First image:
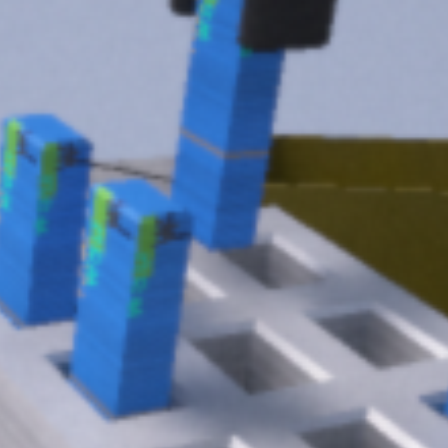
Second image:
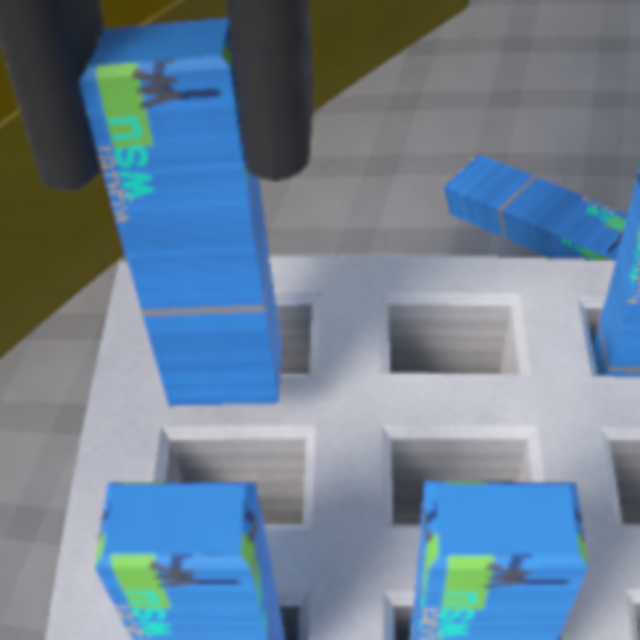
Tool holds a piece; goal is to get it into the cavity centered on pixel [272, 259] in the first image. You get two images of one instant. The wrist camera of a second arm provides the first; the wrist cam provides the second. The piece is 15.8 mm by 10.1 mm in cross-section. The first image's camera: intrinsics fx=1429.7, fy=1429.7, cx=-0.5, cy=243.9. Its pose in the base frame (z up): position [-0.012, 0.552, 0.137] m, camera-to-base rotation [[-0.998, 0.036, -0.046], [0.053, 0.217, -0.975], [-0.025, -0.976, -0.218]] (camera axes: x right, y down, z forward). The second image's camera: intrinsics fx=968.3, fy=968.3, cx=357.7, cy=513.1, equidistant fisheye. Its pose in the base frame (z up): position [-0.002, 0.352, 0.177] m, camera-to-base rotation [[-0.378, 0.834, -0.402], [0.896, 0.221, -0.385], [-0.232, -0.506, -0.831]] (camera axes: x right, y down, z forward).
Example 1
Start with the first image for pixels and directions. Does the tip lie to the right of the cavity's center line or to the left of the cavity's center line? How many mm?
13.1 mm left

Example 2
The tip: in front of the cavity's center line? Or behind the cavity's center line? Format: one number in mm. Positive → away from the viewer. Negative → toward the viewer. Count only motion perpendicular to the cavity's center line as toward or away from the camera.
-8.8

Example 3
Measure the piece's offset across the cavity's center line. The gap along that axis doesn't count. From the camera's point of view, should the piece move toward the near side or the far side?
Toward the far side.

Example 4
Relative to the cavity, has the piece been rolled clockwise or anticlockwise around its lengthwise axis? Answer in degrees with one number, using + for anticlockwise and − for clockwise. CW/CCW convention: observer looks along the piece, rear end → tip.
0

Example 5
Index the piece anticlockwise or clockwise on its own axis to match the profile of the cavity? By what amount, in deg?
0°

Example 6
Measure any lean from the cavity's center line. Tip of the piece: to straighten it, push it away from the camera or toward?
Away
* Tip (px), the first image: (209,236)
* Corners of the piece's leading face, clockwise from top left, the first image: (173,225), (207,221), (246,247), (211,251)
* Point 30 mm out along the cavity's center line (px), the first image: (295,121)
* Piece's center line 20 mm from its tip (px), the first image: (223,140)
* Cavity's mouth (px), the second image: (246,332)
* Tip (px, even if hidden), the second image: (226,382)
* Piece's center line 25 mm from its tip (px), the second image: (200,254)
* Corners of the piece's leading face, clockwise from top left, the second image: (183,362), (275,359), (272,402), (177,405)
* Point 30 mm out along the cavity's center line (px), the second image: (226,189)
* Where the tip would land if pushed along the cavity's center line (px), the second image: (232,410)
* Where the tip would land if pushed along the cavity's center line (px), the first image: (204,267)
